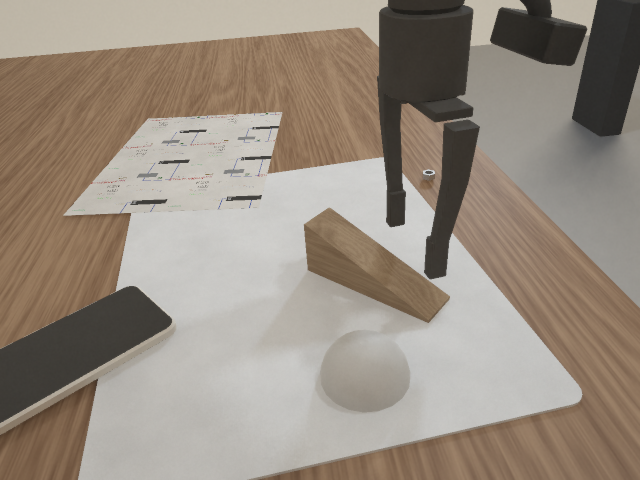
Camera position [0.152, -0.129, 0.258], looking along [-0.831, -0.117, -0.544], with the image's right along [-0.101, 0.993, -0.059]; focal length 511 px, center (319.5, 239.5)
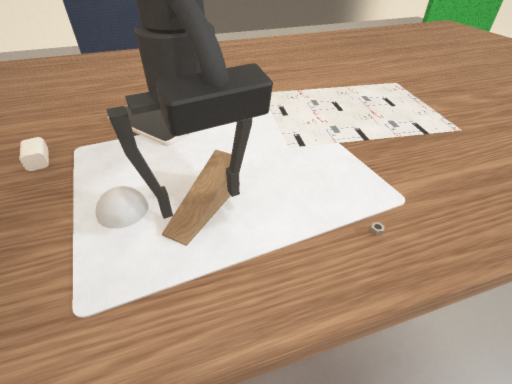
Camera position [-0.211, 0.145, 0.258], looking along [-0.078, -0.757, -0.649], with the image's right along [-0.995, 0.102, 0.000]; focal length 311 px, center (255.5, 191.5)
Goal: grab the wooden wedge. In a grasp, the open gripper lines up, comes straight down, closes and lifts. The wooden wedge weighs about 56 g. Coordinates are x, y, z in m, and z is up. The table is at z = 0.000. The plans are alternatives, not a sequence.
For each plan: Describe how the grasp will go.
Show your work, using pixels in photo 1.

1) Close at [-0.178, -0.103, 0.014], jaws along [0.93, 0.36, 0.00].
Open fingertips: [397, 248] and [430, 294]
Their height above the table: 0.014 m
Way in: clear.
The fingers overlap it by 0.005 m from their tips.
They meet a corner or a slope.
That's too steep for friction to hold.
Answer: It slips out of the fingers as they lift.

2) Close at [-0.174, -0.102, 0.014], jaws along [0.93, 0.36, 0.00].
Open fingertips: [399, 251] and [433, 297]
Their height above the table: 0.014 m
Way in: clear.
The fingers overlap it by 0.004 m from their tips.
They meet a corner or a slope.
That's too steep for friction to hold.
Answer: It slips out of the fingers as they lift.

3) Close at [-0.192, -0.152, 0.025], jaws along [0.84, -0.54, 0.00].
Open fingertips: [327, 267] and [373, 230]
Their height above the table: 0.025 m
Way in: clear.
The fingers overlap it by 0.011 m from their tips.
Width at the pads: 0.032 m
Once gripped, the pads press on it head-on.
Weight: about 56 g
Center of mass: [357, 261], 0.008 m horizontally from the middle of where it's gripped
The pads can hold that.
Answer: It's held firmly, and lifts cleanly.
